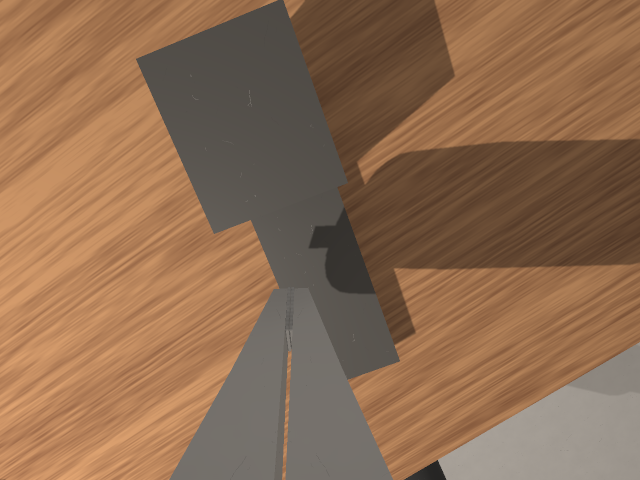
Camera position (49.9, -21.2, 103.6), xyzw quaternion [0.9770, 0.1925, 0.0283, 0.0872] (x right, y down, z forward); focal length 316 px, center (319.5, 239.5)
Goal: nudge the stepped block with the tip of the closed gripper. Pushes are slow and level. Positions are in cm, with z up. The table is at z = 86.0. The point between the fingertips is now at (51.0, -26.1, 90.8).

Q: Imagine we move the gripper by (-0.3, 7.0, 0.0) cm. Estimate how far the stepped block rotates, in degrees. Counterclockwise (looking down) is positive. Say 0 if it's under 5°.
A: 16

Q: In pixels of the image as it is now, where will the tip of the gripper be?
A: (352, 136)

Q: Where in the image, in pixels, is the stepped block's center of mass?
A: (286, 191)

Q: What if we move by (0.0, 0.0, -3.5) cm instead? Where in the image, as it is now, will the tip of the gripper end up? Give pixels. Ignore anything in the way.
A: (296, 274)

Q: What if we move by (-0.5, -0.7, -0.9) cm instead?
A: (277, 299)

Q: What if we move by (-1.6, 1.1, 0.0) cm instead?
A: (264, 261)

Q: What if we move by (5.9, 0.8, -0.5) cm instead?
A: (419, 325)
